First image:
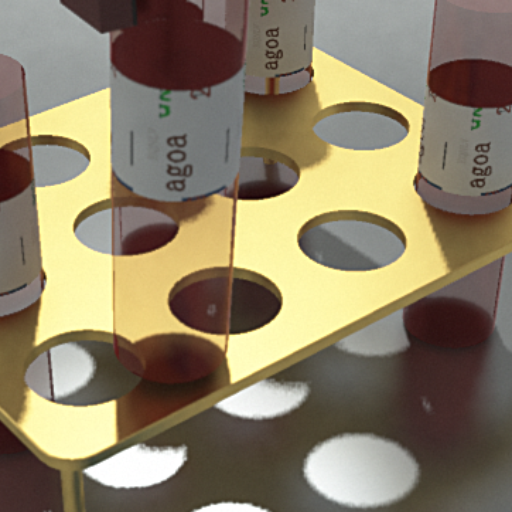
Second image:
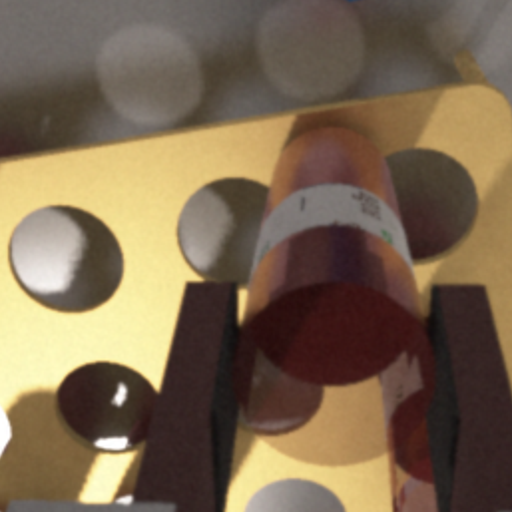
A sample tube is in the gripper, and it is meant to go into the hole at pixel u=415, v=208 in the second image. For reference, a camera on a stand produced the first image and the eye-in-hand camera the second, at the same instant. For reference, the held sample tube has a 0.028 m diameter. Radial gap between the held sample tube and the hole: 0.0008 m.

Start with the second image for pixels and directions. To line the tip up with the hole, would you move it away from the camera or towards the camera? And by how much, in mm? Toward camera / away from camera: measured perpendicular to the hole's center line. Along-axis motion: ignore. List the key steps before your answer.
The second image: tip at (330, 186), hole at (415, 208)
The first image: tip at (170, 345), hole at (84, 366)
Let g be the gap along the axis, d the offset away from the second image's camera, and s the offset to the right in the second image
s ≈ -19.3 mm
In the second image it looks -9.5 mm out along the axis: 0.35 g + 0.93 d + 0.1 s = -9.5
In the first image it looks 3.5 mm out along the axis: 0.78 g + 0.55 d - 0.31 s = 3.5
Solving: g = 3.5 mm, d = -9.4 mm
Answer: away, 9.4 mm
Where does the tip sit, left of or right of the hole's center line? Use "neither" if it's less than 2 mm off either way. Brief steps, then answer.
Tip at (330, 186), hole at (415, 208)
Gap along the axis ≈ 3.2 mm
Pushed straight in, it lands at (330, 181)
Its miss has a component of 81.6 px left
Scale that way ≈ 4.23 px/mm
Offset = 81.6 / 4.23 = 19.3 mm
Answer: left
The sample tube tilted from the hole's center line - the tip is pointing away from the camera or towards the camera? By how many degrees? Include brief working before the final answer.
If it were straight, the sample tube would be seen about 19° from end-on
It's seen about 14° from end-on
Its tail end leans 19 - 14 = 5° towards the camera, so its tip points away from the camera
Answer: away, 5°
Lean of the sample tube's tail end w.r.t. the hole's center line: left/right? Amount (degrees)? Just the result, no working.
right, 1°
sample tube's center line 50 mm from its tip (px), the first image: (174, 178)
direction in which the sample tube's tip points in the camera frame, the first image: [-0.02, 0.74, 0.68]
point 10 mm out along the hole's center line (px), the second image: (418, 223)
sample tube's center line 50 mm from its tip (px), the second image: (331, 249)
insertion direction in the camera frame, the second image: [0.07, -0.47, 0.88]
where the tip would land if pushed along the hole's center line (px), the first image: (170, 356)
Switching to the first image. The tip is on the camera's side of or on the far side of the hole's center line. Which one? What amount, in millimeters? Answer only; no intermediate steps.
far side, 2.4 mm
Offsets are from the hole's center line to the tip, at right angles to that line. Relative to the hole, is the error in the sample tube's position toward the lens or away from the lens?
Away from the lens
